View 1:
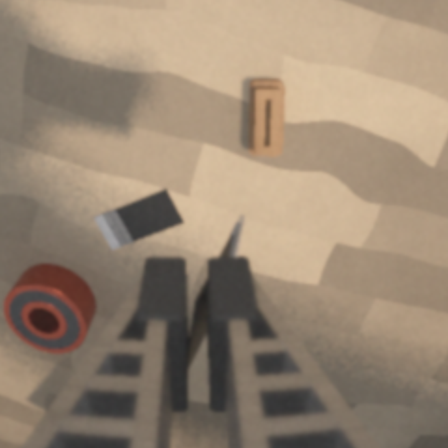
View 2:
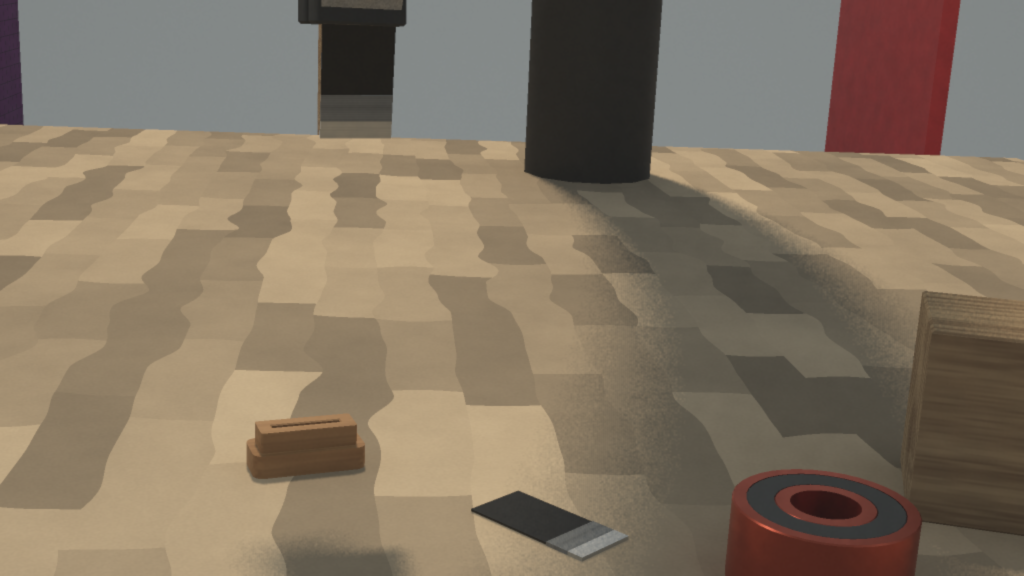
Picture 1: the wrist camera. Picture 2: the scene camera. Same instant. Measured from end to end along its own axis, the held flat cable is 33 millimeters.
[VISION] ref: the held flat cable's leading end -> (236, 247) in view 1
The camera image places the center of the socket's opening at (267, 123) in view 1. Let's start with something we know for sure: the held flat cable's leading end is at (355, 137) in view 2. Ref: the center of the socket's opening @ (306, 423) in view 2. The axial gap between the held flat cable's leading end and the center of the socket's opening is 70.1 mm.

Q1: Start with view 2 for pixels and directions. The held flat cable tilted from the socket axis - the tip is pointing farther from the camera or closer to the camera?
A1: farther
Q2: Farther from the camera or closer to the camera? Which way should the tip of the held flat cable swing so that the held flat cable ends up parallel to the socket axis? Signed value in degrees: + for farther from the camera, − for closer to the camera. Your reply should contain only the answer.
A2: -13
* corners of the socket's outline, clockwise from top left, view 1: (265, 99), (270, 99), (269, 146), (264, 146)
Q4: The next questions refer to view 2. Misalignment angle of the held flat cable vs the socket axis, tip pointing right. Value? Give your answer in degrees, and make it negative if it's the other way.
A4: -1
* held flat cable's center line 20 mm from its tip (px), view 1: (212, 297)
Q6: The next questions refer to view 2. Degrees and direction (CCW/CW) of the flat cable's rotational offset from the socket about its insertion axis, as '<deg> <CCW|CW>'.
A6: 8 CW
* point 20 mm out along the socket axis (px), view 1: (271, 140)
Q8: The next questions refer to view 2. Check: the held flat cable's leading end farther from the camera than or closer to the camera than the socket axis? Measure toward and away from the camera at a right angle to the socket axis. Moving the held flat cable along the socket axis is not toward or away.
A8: closer
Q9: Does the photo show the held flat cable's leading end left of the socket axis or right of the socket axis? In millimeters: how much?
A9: 10.4 mm right
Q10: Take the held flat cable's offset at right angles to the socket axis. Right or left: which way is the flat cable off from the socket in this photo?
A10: It's off to the right.
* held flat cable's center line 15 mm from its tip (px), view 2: (357, 72)
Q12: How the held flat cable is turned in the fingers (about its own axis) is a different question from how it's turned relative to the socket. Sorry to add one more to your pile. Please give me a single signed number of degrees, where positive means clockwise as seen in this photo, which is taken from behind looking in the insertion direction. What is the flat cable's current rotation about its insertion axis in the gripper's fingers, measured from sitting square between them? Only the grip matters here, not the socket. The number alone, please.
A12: 8
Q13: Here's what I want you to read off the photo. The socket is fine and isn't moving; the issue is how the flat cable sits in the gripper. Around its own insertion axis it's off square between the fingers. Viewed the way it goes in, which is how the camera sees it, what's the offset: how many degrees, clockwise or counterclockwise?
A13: 8 degrees clockwise
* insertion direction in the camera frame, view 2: [-0.05, 0.97, 0.25]
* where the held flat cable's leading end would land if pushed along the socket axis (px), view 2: (350, 435)
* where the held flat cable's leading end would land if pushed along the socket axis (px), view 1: (236, 145)
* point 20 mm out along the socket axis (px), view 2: (306, 343)
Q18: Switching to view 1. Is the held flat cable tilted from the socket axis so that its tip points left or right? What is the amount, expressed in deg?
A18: 12° right
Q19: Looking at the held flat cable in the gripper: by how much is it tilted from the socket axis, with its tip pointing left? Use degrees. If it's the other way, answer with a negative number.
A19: -12
